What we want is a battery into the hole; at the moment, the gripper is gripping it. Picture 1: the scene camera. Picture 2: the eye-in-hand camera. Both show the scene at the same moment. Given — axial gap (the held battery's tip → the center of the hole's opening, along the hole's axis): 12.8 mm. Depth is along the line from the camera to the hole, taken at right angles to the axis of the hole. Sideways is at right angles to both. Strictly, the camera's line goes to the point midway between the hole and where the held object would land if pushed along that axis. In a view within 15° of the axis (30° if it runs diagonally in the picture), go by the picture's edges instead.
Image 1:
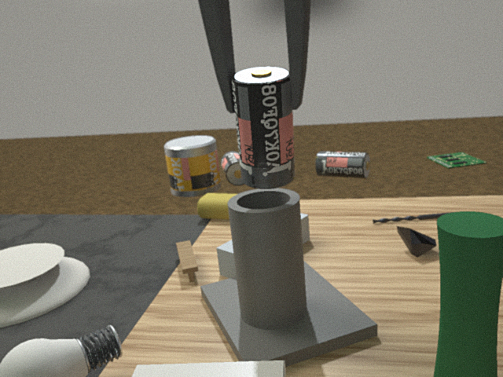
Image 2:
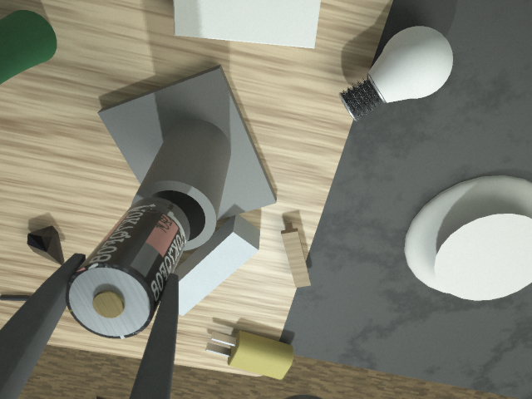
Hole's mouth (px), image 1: (263, 199)
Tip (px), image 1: (268, 176)
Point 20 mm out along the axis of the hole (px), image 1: (259, 161)
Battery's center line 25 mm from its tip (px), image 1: (265, 128)
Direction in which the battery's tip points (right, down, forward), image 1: [0.07, 0.87, 0.48]
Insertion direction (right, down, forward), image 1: [0.09, 0.95, 0.31]
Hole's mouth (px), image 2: (173, 217)
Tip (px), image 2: (157, 227)
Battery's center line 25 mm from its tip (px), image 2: (137, 259)
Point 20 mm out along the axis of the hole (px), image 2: (162, 247)
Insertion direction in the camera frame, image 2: [0.02, -0.53, 0.85]
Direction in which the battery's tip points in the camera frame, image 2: [0.04, -0.36, 0.93]
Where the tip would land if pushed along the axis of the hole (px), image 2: (164, 209)
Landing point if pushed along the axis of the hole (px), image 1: (270, 201)
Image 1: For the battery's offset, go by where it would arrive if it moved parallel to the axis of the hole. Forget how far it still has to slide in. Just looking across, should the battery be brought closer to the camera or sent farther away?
farther away
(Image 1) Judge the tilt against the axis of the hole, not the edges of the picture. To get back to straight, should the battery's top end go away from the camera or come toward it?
Away
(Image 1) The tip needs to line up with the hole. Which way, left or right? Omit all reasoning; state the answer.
Left
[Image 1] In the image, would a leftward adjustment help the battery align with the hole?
Yes
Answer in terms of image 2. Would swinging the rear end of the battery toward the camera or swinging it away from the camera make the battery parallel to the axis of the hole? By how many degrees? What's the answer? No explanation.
9.5° away
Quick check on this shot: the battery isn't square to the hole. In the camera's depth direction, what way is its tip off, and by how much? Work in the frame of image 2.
Away from the camera, 9.5°
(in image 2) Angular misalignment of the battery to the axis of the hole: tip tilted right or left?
Right
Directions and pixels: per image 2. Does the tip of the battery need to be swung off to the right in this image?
No.
